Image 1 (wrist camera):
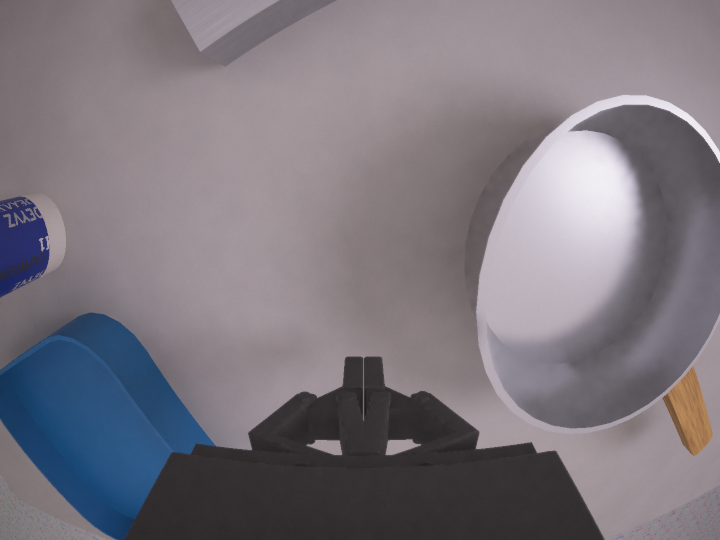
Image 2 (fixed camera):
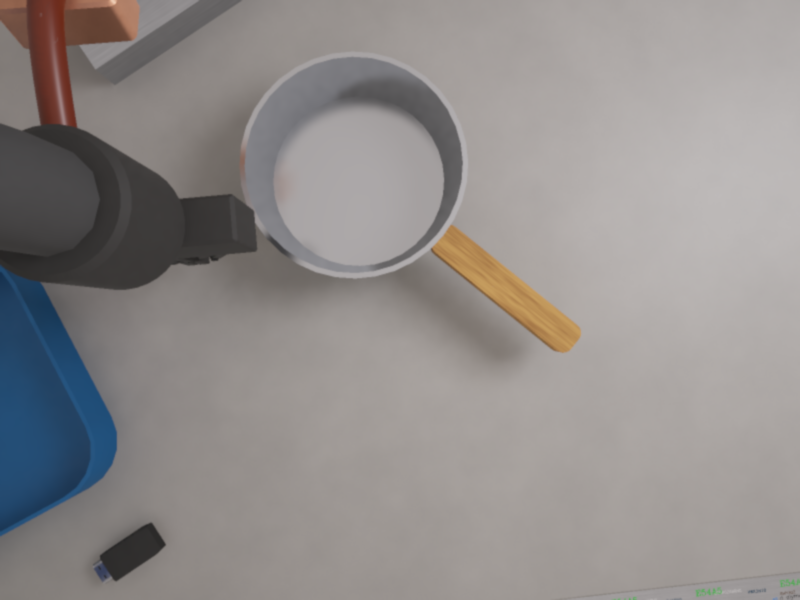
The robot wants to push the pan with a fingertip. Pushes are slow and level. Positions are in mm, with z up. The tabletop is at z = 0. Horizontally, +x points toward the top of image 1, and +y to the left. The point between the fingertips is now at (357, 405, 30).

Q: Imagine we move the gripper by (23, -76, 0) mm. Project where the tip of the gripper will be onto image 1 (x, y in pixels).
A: (535, 324)

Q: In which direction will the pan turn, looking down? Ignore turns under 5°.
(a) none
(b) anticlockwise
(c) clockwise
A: a

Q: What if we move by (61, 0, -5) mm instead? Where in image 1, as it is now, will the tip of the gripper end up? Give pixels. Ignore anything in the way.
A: (364, 232)

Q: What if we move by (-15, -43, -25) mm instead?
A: (444, 369)

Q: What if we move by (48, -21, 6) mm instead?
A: (421, 272)
